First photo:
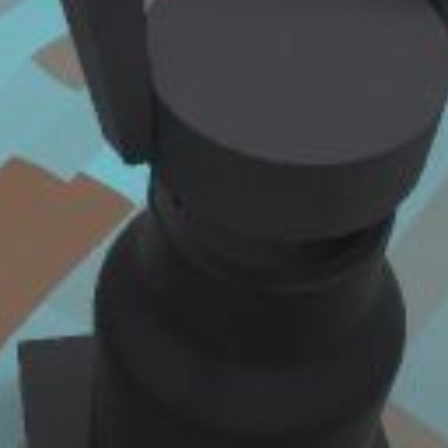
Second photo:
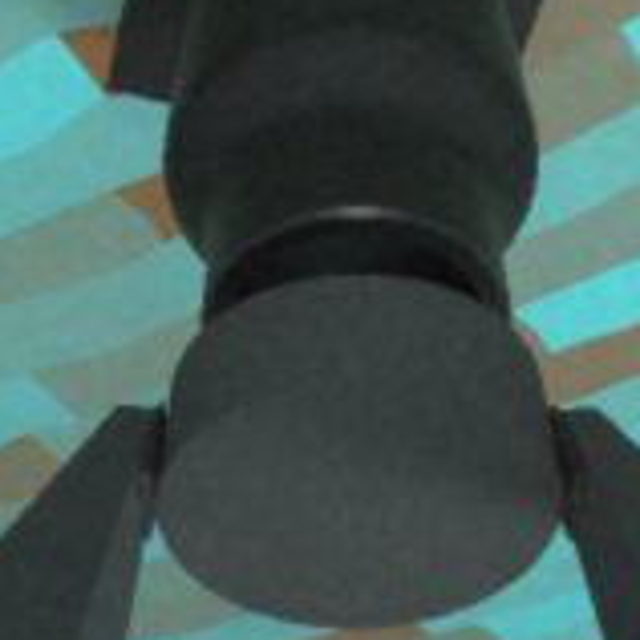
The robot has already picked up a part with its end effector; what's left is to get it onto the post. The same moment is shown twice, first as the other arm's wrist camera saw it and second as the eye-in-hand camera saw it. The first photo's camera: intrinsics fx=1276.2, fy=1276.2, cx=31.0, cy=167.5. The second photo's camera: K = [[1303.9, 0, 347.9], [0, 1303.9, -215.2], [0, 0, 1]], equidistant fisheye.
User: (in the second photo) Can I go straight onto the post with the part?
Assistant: Yes. It's lined up and straight, so guide it straight on.
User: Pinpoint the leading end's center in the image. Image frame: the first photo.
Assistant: (279, 125)
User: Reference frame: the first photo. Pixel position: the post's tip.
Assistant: (271, 187)
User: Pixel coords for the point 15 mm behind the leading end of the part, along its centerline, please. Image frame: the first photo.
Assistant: (292, 60)
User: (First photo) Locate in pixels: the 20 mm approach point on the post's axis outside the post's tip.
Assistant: (287, 108)
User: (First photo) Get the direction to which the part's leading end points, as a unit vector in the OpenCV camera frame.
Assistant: [0.02, 0.63, 0.77]
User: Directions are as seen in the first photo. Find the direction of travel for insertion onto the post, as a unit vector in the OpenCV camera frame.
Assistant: [0.02, 0.64, 0.77]
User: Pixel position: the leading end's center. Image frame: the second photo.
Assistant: (356, 410)
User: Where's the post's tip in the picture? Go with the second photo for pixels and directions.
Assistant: (356, 331)
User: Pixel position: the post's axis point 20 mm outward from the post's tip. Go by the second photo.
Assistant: (360, 438)
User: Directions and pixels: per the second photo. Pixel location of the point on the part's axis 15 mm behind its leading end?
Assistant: (359, 499)
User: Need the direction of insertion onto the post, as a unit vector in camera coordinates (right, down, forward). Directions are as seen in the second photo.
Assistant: [-0.02, -0.32, 0.95]
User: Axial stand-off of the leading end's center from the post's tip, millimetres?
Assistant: 15.5 mm
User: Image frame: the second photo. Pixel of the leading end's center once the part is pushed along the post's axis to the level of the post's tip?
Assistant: (353, 328)
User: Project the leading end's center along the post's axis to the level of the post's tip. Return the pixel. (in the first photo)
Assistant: (268, 185)
